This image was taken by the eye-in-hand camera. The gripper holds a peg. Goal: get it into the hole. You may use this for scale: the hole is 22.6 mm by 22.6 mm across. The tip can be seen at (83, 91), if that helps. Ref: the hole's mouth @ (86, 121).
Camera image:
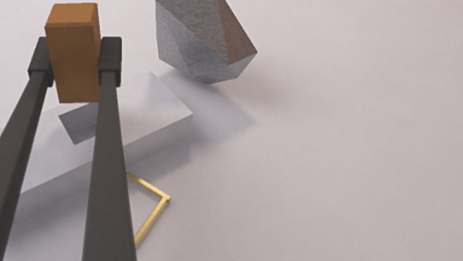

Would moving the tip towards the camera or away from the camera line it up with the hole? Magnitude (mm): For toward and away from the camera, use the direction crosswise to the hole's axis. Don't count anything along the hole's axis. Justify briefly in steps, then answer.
Tip at (83, 91), hole at (86, 121)
Gap along the axis ≈ 17.5 mm
Pushed straight in, it lands at (86, 116)
Its miss has a component of 4.8 px away from the camera
Scale that way ≈ 1.41 px/mm
Offset = 4.8 / 1.41 = 3.4 mm
Answer: towards, 3.4 mm
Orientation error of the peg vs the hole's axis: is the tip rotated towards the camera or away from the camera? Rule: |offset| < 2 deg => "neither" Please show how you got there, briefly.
If it were straight, the peg would be seen about 49° from end-on
It's seen about 50° from end-on
Its top leans 50 - 49 = 1° away from the camera, so its tip points towards the camera
Answer: neither
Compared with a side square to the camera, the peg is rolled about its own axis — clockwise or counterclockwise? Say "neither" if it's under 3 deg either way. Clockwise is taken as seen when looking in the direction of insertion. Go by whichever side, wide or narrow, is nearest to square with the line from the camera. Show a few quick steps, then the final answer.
Across its tip, its midline runs from (65, 91) to (101, 90)
Square to the camera, that would run from (65, 93) to (100, 88)
So it's rolled about 12° clockwise
Answer: clockwise
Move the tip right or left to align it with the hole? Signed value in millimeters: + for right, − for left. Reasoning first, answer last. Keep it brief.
Tip at (83, 91), hole at (86, 121)
Gap along the axis ≈ 17.5 mm
Pushed straight in, it lands at (86, 116)
Its miss has a component of 0.9 px right
Scale that way ≈ 1.97 px/mm
Offset = 0.9 / 1.97 = 0.5 mm
Answer: -0.5
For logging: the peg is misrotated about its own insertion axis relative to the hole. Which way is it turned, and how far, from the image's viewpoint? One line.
clockwise 30 degrees
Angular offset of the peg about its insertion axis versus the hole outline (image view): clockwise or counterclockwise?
clockwise
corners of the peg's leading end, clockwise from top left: (68, 80), (102, 79), (99, 102), (62, 103)
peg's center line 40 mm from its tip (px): (72, 18)
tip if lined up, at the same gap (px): (82, 95)
